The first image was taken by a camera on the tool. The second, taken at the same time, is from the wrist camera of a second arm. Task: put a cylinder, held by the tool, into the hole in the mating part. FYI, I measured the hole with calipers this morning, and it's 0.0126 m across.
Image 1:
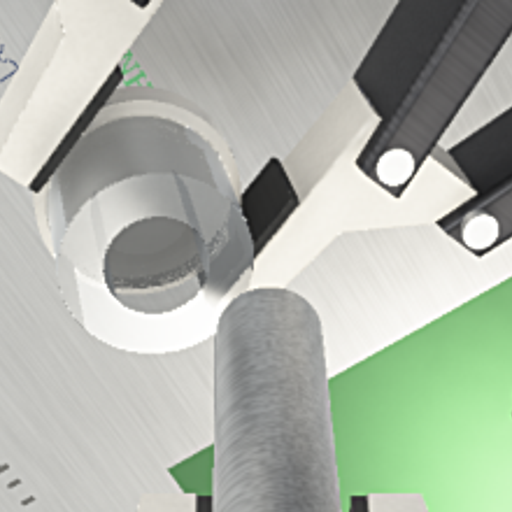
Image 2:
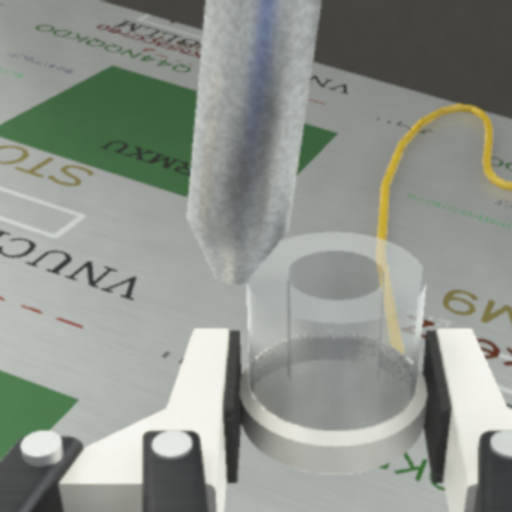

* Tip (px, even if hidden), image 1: [267, 305]
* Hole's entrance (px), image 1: [156, 266]
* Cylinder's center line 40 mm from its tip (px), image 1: [276, 494]
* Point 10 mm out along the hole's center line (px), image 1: [167, 307]
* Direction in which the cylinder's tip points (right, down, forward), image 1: [0.00, -0.60, 0.80]
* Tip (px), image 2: [231, 276]
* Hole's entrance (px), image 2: [335, 274]
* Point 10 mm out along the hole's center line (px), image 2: [337, 204]
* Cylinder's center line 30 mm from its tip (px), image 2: [259, 32]
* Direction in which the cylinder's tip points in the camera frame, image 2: [-0.13, 0.86, 0.50]
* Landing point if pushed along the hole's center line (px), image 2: [232, 290]
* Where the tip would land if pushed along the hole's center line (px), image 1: [263, 297]

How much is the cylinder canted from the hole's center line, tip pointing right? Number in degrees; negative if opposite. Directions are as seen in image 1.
8

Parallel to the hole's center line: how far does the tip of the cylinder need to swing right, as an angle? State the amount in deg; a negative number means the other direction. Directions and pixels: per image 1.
-8

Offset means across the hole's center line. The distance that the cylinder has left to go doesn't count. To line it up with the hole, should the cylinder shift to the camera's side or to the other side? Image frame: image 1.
the camera's side

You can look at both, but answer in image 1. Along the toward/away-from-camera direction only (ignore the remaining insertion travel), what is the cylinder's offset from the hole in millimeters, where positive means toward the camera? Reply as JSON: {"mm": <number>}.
{"mm": -8.5}

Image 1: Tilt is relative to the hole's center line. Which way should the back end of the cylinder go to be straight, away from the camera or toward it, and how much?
Away from the camera, 4 degrees.

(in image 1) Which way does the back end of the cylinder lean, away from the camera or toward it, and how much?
Toward the camera, 4 degrees.

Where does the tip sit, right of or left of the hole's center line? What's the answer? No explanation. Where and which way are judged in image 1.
Right

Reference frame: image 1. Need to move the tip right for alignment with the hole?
No
